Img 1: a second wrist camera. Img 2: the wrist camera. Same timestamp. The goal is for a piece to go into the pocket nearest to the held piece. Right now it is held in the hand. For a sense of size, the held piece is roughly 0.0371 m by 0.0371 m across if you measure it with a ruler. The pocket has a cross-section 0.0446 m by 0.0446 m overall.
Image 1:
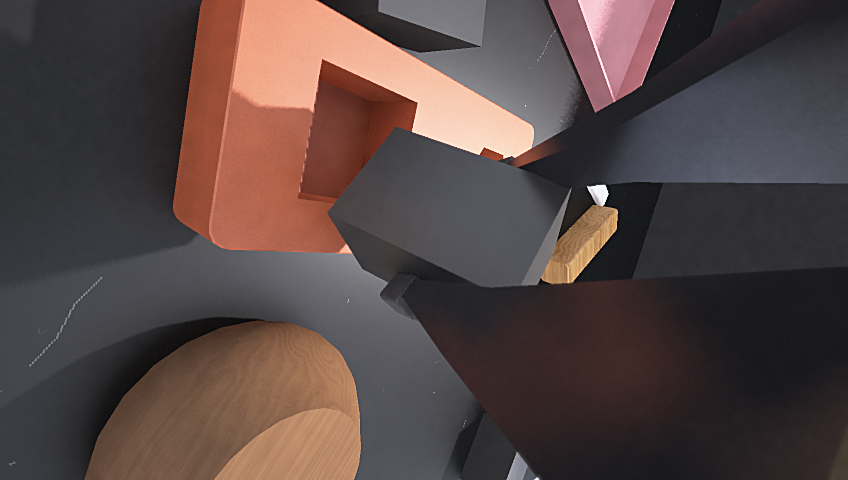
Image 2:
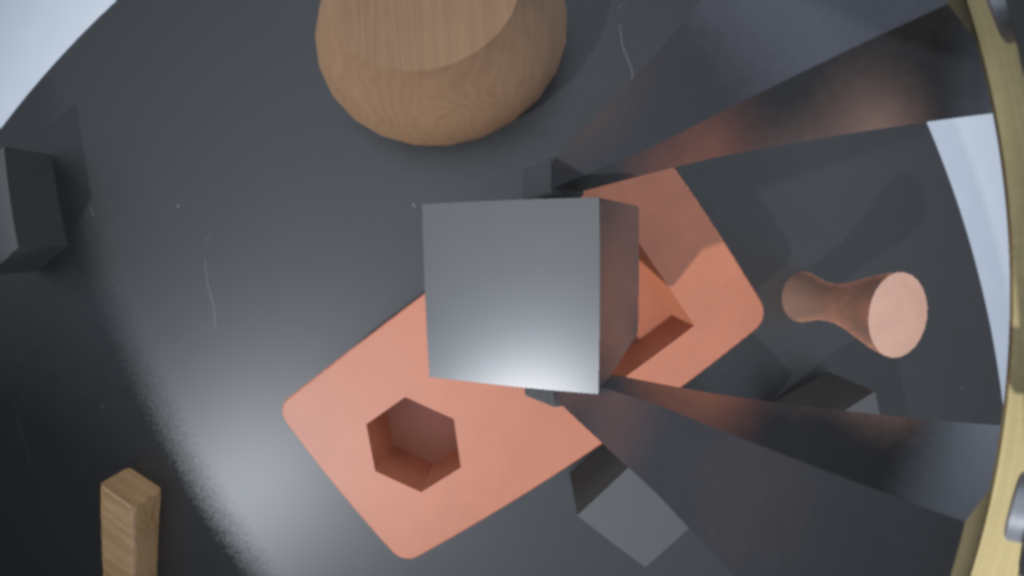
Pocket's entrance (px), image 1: [363, 146]
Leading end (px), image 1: [378, 202]
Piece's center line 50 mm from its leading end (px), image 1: [512, 261]
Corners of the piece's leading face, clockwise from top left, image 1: [396, 126], [414, 194], [362, 269], [326, 212]
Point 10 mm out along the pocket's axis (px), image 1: [381, 148]
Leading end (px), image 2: [577, 268]
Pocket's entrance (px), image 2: [605, 312]
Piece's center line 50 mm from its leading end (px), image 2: [520, 290]
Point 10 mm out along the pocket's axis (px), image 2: [610, 315]
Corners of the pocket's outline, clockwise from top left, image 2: [512, 297], [621, 218], [694, 325], [589, 402]
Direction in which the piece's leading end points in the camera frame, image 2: [0.36, -0.13, 0.92]
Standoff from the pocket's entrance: 1.4 cm
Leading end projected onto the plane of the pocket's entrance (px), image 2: [573, 267]
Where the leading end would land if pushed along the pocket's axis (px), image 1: [354, 195]
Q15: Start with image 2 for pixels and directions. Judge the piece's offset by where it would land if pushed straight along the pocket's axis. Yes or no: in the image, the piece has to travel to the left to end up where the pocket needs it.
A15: No
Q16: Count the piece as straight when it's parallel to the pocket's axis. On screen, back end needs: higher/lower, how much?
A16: Higher, 3°
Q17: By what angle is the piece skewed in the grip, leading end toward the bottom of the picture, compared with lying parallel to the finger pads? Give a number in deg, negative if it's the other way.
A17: -7
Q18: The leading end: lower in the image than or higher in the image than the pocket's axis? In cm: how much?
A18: Higher, 1.5 cm
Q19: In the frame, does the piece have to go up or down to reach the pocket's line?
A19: It has to go down in the frame.
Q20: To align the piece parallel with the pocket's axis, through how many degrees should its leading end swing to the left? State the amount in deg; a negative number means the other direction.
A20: 20
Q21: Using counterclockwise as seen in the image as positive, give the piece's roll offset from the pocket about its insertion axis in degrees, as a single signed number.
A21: -36
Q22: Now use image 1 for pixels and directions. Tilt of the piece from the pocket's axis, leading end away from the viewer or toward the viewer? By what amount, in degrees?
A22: Toward, 18°
